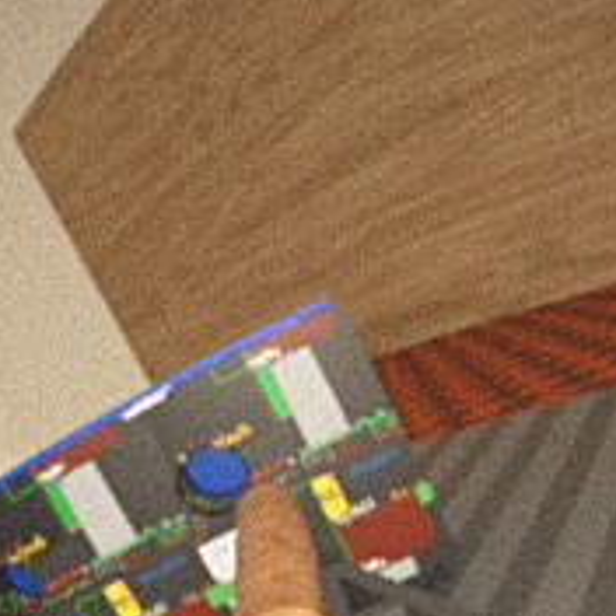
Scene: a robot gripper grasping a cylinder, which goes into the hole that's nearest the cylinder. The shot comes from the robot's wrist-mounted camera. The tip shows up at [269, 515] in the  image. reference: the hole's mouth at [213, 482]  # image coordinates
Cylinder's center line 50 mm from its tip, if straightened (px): [277, 584]

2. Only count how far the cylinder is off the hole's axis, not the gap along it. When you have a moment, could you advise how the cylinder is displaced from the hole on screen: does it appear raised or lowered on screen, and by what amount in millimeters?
Lowered, 6.1 mm

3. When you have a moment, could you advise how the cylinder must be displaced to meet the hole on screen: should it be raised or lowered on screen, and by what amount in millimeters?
Raised, 6.1 mm

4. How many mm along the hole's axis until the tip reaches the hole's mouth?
Unclear from nearly end-on: probably 0 to 17 mm. A side view would help.
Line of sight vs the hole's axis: 12 deg
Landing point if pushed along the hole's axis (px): [268, 506]
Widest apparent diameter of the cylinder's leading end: 66 px
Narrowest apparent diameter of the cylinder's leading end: 63 px
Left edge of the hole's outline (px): [178, 483]
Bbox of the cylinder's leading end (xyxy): [236, 483, 301, 546]

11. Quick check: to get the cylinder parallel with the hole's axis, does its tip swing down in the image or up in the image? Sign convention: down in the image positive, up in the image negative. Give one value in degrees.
-1
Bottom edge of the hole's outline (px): [214, 516]
